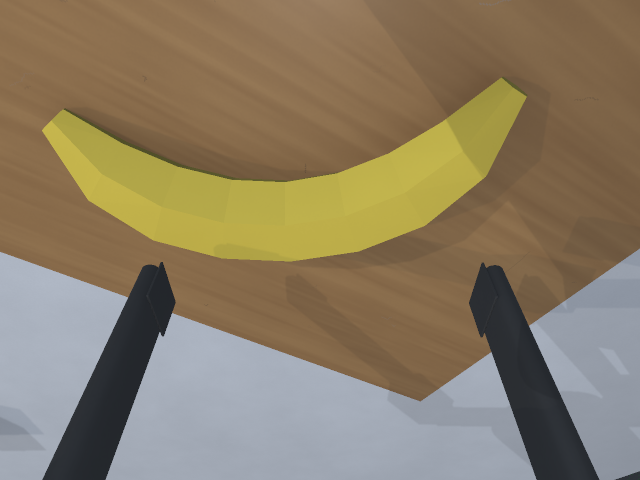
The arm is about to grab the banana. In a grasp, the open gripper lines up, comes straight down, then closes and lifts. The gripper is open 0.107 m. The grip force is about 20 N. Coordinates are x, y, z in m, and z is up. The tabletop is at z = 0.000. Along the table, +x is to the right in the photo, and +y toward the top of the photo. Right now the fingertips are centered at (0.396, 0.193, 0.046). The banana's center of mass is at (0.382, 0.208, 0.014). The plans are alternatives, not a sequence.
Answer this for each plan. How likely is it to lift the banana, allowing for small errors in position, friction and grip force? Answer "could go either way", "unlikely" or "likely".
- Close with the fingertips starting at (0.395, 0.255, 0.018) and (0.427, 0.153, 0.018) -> could go either way
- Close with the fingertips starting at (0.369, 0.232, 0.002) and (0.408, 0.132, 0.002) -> likely
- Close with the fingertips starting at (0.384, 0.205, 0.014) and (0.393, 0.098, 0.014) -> unlikely
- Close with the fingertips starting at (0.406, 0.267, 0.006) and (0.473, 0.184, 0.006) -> likely
